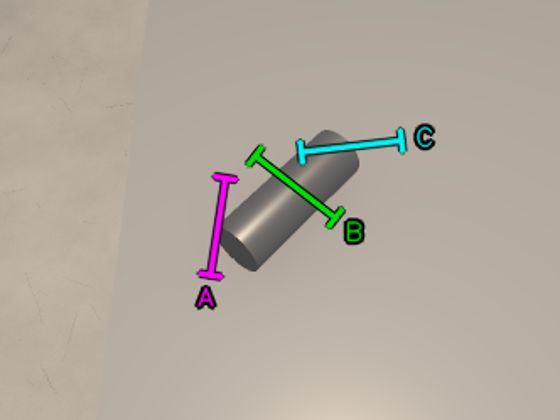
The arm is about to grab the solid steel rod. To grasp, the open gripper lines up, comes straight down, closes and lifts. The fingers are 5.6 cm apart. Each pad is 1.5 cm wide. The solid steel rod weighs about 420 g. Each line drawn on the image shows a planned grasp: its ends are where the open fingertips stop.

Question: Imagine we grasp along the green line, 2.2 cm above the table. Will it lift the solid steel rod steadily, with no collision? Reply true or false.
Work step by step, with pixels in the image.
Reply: Open fingertips: (255, 155) and (335, 218)
Way in: clear.
The fingers overlap it by 0.7 cm from their tips.
They meet a corner or a slope.
That's too steep for friction to hold.
Answer: false
